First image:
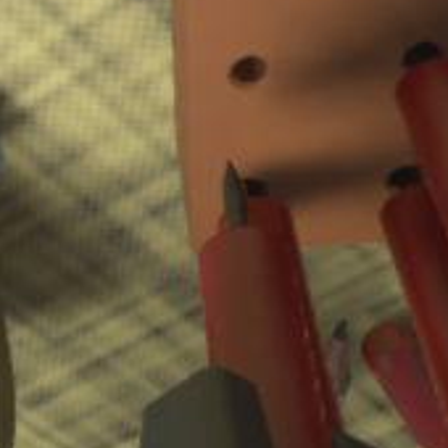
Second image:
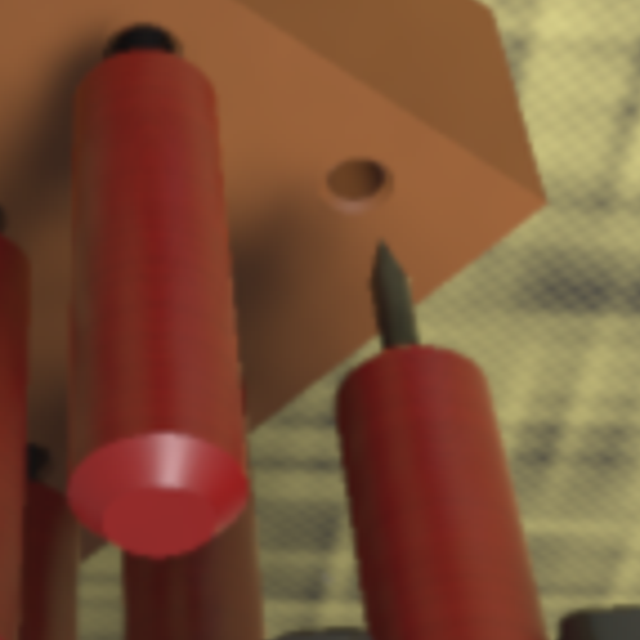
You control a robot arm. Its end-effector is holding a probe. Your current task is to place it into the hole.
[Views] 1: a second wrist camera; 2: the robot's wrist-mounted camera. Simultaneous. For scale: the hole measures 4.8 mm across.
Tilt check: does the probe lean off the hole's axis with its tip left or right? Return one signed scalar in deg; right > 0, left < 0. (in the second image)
-1
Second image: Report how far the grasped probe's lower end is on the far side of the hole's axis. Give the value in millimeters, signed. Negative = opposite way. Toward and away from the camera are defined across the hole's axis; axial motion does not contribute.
-6
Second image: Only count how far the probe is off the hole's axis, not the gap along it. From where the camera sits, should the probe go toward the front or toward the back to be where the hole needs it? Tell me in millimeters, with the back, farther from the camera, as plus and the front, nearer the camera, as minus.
+6 mm
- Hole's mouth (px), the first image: (250, 73)
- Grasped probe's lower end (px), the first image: (228, 160)
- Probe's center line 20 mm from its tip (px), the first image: (249, 292)
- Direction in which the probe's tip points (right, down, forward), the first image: [0.00, -0.60, 0.80]
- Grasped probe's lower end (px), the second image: (380, 240)
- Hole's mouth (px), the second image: (357, 185)
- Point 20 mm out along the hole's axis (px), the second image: (389, 377)
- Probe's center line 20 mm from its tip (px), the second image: (422, 455)
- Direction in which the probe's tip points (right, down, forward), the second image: [-0.03, -0.57, 0.82]
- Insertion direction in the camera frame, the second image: [-0.03, -0.59, 0.81]
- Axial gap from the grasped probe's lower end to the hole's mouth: 12 mm
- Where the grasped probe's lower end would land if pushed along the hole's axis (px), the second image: (361, 132)
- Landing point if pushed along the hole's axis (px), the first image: (216, 97)
